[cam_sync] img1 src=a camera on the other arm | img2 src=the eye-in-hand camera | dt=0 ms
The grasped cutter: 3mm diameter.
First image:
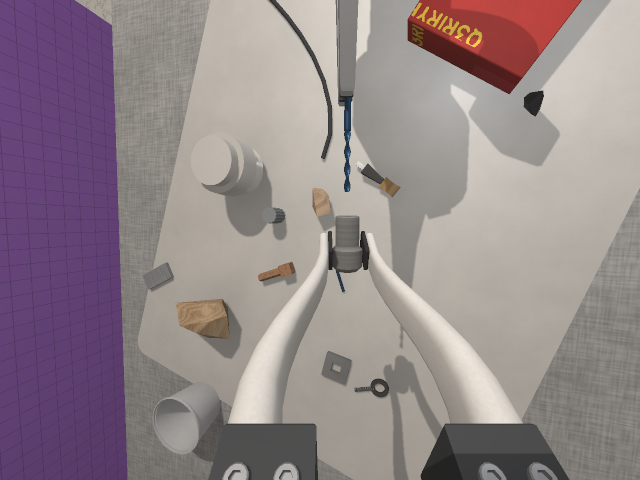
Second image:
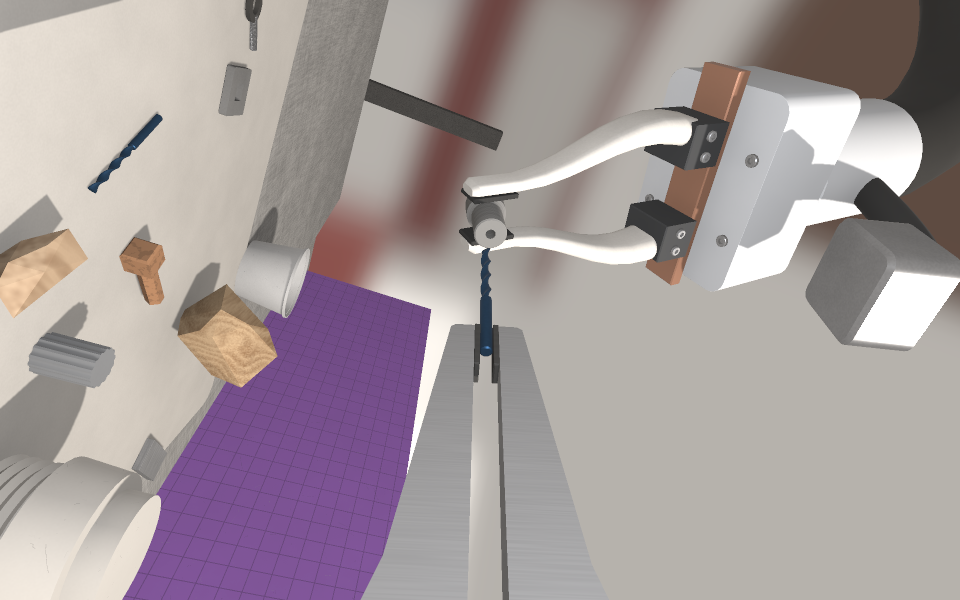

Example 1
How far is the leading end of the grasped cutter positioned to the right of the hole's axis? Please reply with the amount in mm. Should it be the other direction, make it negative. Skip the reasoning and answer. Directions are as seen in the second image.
-2.5

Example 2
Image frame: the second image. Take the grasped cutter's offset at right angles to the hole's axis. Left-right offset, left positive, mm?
2.5 mm

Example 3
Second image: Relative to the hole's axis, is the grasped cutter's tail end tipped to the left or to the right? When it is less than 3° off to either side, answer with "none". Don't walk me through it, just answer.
Left

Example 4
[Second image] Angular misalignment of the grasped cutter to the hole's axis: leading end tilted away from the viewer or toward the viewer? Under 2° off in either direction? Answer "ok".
ok

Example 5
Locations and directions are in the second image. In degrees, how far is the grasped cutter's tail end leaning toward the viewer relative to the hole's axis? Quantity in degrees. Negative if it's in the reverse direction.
1
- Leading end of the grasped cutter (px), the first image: (347, 191)
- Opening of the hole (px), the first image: (347, 216)
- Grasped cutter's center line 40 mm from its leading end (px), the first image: (347, 99)
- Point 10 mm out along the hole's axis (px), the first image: (347, 193)
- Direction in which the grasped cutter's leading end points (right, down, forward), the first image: [0.00, 1.00, 0.08]
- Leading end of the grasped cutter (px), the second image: (485, 250)
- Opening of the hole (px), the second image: (490, 234)
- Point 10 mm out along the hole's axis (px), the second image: (493, 249)
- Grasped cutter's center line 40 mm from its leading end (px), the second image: (486, 330)
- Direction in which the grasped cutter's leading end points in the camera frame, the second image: [0.01, -0.56, 0.83]
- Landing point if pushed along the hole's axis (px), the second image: (482, 234)
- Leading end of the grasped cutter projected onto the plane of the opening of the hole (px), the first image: (346, 215)
